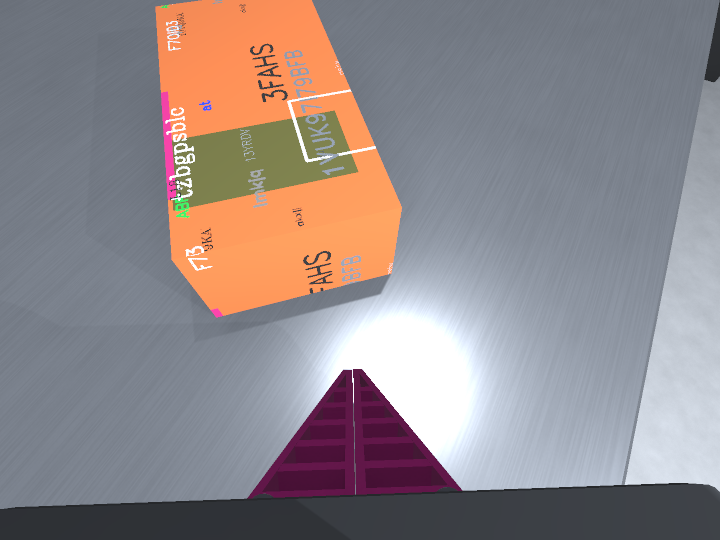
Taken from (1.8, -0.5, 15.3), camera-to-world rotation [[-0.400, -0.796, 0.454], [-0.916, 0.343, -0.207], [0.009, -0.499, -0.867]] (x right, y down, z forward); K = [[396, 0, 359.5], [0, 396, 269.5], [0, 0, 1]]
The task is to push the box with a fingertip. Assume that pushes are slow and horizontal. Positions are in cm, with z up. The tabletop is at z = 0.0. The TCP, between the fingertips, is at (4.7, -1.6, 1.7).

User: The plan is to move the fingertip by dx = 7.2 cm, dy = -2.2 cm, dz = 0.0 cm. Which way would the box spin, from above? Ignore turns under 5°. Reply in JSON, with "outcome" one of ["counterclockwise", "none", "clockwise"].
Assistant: {"outcome": "counterclockwise"}

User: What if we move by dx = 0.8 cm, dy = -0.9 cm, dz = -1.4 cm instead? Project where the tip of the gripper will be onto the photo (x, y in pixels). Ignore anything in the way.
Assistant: (366, 368)

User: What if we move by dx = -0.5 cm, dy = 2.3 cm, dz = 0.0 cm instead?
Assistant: (294, 432)
